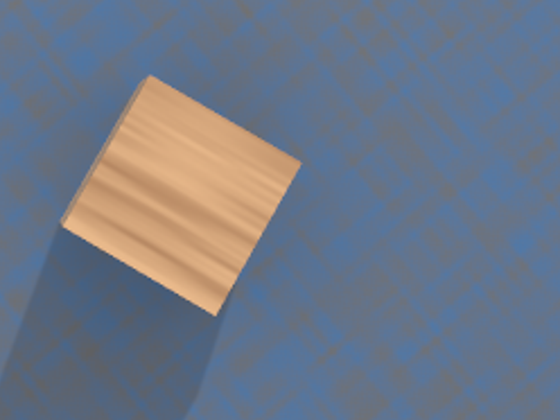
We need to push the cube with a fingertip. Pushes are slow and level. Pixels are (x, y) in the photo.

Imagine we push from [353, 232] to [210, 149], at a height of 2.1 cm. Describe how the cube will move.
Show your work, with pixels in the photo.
In the photo, it goes mostly left.
The center of mass is at [175, 193].
The push's line passes above the center of mass.
Pushing left, above the center of mass, turns it counterclockwise.
Answer: It slides, and turns counterclockwise by about 40° (seen from above).
